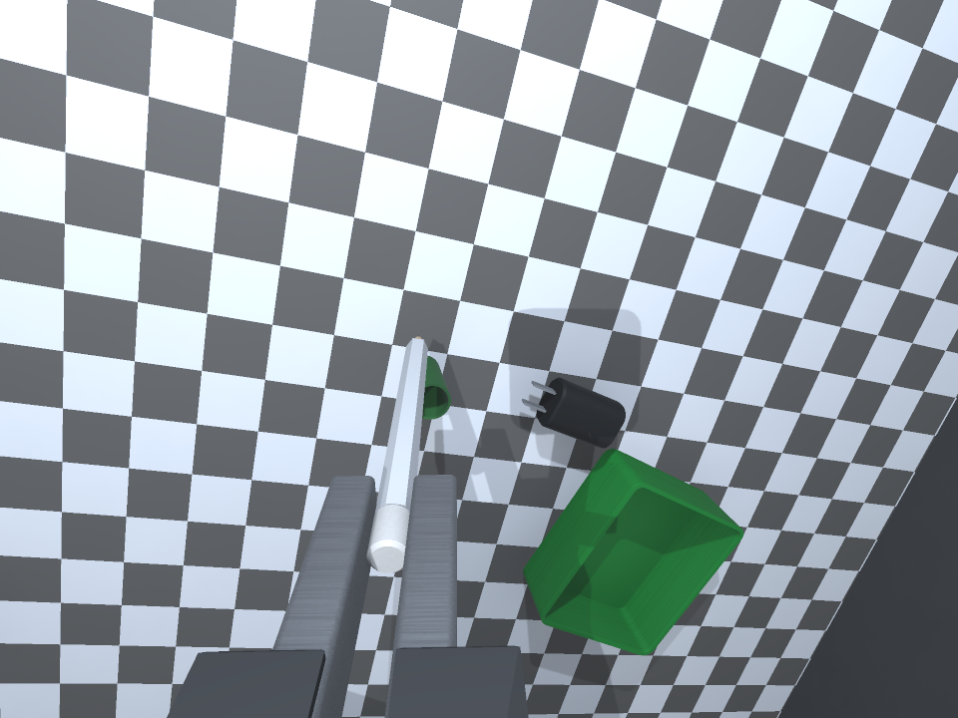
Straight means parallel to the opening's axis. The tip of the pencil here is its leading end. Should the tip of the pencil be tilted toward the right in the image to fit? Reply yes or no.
no
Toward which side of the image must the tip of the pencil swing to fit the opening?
Left
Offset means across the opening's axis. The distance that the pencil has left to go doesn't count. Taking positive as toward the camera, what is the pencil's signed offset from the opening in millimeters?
+37.1 mm
